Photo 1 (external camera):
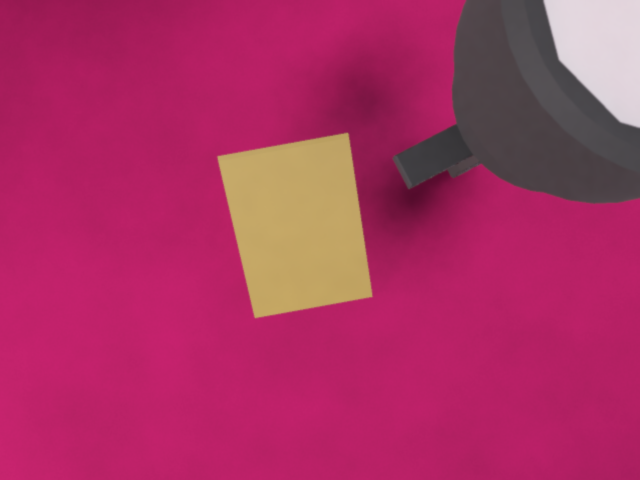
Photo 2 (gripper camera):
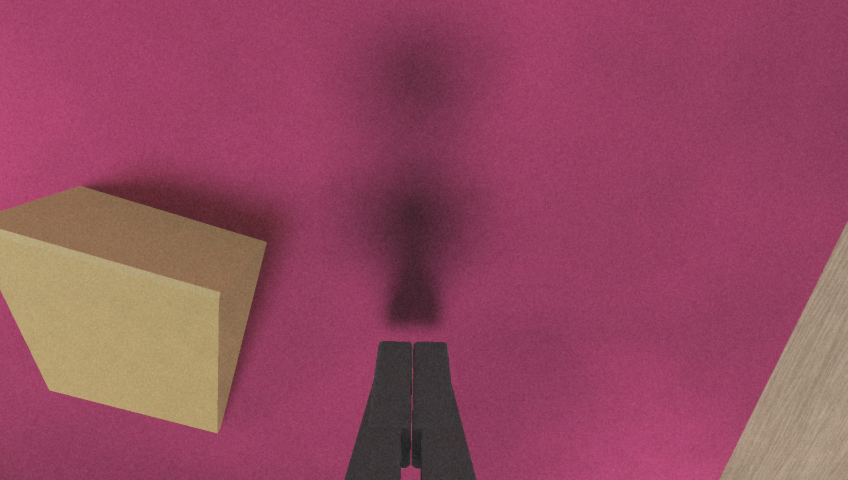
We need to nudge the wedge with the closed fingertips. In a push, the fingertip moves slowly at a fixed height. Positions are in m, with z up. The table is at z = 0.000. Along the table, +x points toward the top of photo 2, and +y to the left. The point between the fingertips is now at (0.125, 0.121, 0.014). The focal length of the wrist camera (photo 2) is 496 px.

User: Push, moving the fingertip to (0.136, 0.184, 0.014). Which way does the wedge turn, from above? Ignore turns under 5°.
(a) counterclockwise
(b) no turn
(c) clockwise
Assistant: b
